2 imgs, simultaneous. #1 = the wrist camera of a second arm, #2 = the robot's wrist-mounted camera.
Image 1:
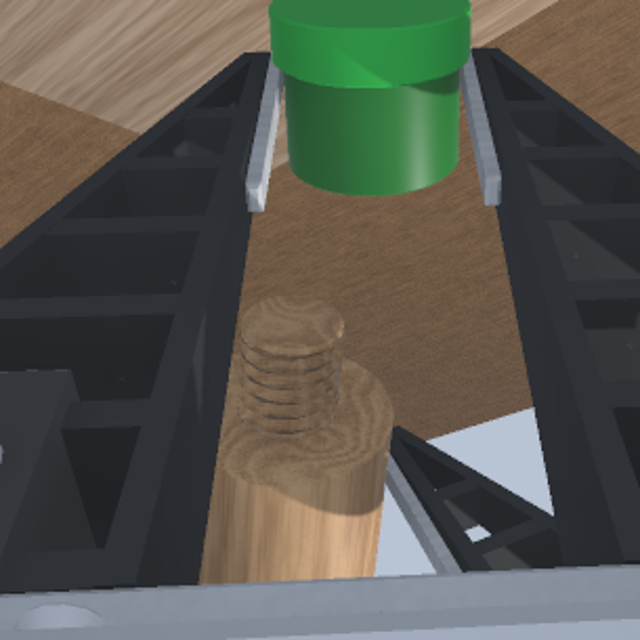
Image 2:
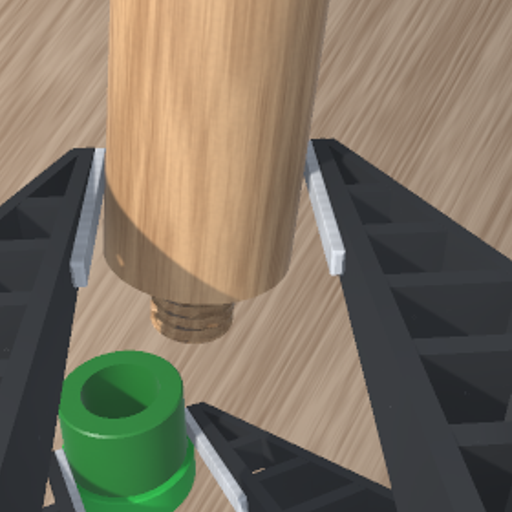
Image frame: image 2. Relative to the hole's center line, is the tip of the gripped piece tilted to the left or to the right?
left
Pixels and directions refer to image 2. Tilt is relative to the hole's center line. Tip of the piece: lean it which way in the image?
Right
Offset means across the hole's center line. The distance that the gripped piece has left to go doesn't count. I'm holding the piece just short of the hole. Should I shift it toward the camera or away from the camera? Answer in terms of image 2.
I should shift it away from the camera.
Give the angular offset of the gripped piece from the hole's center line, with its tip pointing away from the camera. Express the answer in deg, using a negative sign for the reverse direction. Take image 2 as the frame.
1
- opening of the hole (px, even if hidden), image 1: (373, 158)
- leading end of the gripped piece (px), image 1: (293, 320)
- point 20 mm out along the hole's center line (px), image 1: (376, 269)
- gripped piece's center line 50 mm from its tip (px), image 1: (276, 579)
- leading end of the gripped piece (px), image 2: (191, 319)
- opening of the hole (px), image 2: (120, 389)
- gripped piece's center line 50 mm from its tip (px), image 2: (214, 64)
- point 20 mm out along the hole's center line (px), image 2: (110, 311)
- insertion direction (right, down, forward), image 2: [0.02, 0.88, 0.47]
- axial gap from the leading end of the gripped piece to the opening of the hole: 22 mm
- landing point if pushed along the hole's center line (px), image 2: (196, 405)
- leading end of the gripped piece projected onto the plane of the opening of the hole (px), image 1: (285, 193)
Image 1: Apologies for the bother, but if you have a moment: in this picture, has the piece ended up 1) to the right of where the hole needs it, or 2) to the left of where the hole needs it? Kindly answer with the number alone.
2
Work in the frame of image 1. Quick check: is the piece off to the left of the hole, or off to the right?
It's off to the left.
